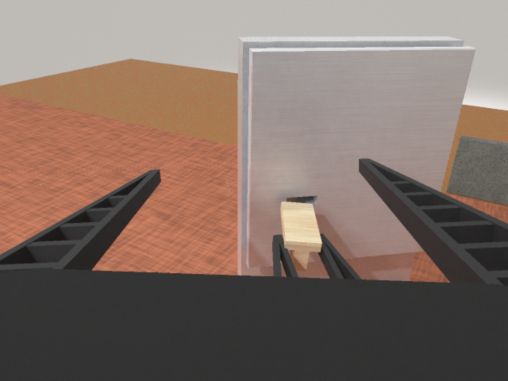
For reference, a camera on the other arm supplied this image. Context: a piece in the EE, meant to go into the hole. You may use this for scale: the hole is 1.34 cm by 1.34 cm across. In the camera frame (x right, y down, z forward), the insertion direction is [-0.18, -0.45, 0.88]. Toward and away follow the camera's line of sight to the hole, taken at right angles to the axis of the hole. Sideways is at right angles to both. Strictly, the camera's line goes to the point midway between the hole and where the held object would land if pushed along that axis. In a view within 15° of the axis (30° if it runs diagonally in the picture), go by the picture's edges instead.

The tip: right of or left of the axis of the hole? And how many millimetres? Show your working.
Tip at (294, 216), hole at (300, 210)
Gap along the axis ≈ 4.6 mm
Pushed straight in, it lands at (292, 210)
Its miss has a component of 7.9 px left
Scale that way ≈ 2.34 px/mm
Offset = 7.9 / 2.34 = 3.4 mm
So: Left, 3.4 mm

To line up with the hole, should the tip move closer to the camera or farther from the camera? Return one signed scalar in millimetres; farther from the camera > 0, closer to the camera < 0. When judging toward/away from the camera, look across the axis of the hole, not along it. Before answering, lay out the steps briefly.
Tip at (294, 216), hole at (300, 210)
Gap along the axis ≈ 4.6 mm
Pushed straight in, it lands at (292, 210)
Its miss has a component of 4.2 px closer to the camera
Scale that way ≈ 1.95 px/mm
Offset = 4.2 / 1.95 = 2.2 mm
So: 2.2

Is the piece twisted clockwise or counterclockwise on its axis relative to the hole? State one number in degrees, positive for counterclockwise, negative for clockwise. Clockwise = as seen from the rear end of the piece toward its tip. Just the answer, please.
-4

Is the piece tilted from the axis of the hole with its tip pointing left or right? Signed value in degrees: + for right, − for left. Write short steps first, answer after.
Tip at (294, 216)
20 mm back along its center line: (299, 243)
If it were straight, that would be at (308, 242)
The difference has a component of 8.7 px left
At about 2.66 px/mm, that's 8.7 / 2.66 = 3.3 mm
Its rear end leans asin(3.3 / 20) = 9° that way, so its tip points right
So: 9
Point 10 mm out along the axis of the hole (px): (307, 222)
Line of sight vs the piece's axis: 31 deg
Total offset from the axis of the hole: 4.0 mm
